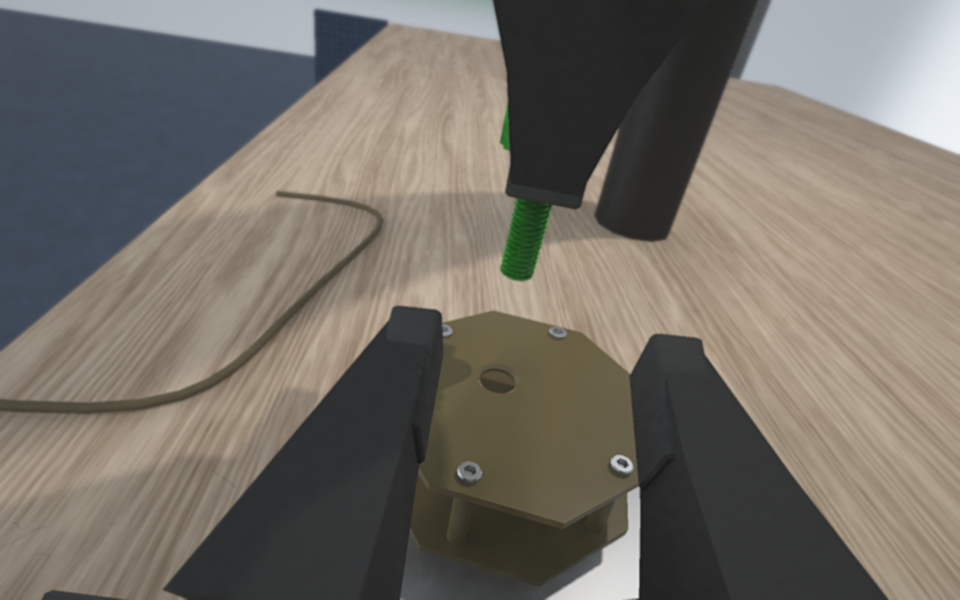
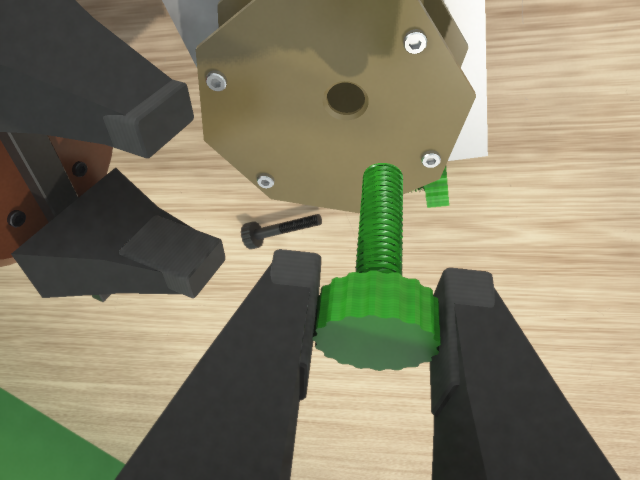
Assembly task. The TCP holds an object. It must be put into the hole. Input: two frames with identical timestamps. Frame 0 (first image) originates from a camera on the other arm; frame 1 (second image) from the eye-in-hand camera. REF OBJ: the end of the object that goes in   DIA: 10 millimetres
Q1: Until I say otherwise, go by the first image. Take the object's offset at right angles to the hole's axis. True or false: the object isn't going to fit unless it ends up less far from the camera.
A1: True
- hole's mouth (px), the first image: (498, 377)
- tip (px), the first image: (516, 272)
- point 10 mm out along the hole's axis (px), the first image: (504, 351)
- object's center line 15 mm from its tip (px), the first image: (528, 225)
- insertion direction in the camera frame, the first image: [-0.15, 0.83, 0.54]
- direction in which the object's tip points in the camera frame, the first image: [-0.18, 0.82, 0.54]
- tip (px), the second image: (382, 176)
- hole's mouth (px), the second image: (345, 101)
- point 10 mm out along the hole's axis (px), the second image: (342, 123)
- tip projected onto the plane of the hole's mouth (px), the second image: (385, 102)
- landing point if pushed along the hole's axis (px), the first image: (498, 354)
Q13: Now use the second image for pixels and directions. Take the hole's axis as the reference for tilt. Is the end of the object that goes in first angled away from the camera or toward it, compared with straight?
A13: toward
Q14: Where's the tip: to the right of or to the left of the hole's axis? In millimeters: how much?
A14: 11.3 mm right
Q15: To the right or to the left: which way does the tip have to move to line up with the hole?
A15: left
